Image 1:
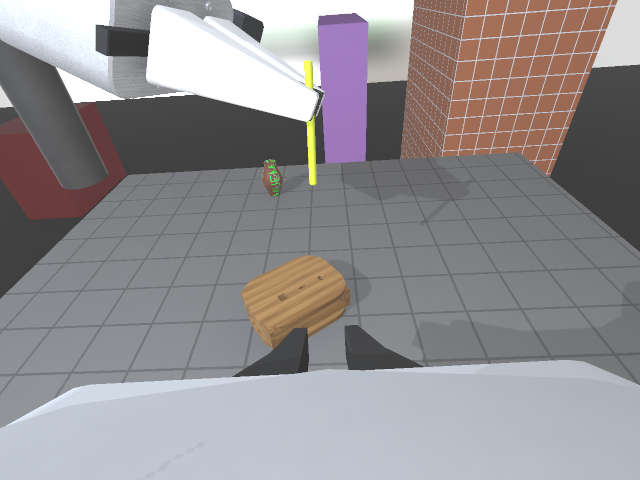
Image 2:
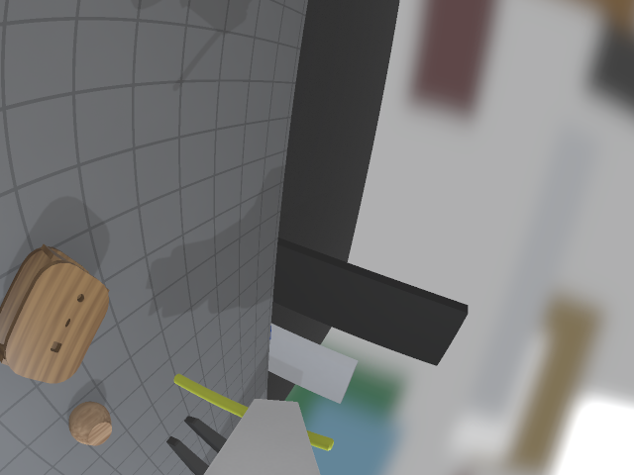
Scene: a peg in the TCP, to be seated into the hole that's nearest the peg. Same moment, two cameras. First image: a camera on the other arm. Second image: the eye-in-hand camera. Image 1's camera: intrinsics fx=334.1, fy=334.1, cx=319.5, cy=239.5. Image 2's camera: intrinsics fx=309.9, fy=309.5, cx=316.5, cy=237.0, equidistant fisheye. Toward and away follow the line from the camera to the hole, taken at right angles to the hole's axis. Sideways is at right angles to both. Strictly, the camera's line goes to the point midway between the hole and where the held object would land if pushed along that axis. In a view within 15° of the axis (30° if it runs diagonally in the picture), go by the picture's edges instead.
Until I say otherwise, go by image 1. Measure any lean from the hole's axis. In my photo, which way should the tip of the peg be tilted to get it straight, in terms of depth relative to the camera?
Away from the camera
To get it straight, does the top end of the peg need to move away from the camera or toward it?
Toward
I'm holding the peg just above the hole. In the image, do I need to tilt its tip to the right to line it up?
Yes
